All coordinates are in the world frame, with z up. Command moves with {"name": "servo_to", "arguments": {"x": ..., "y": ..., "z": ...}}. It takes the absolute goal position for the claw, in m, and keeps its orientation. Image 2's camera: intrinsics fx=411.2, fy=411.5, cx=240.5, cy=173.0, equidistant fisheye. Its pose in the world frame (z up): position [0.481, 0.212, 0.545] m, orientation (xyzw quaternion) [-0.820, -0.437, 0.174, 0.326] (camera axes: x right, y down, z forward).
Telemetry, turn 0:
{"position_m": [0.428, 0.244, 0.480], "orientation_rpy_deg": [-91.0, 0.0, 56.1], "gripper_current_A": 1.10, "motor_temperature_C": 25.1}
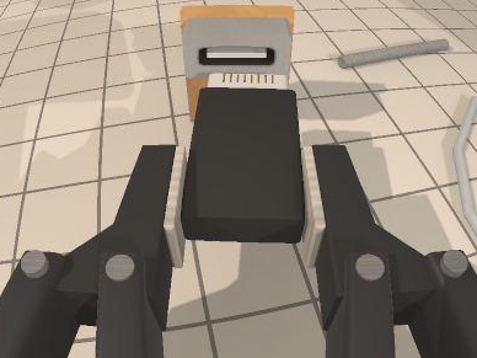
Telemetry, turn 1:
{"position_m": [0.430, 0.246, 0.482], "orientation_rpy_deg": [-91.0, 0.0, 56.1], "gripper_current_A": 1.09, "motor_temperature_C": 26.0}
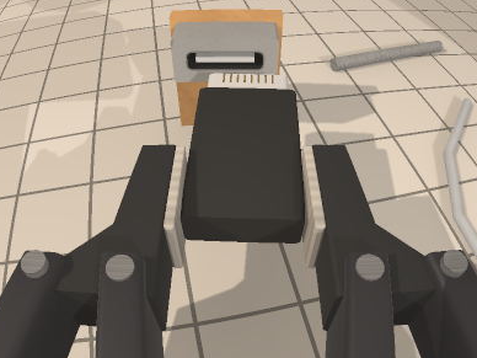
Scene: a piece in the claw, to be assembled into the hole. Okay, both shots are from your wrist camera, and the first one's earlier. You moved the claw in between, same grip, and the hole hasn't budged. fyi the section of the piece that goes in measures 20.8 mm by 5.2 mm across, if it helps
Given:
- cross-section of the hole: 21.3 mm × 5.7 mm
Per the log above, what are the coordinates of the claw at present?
[0.430, 0.246, 0.482]
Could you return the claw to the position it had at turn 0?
{"name": "servo_to", "arguments": {"x": 0.428, "y": 0.244, "z": 0.480}}
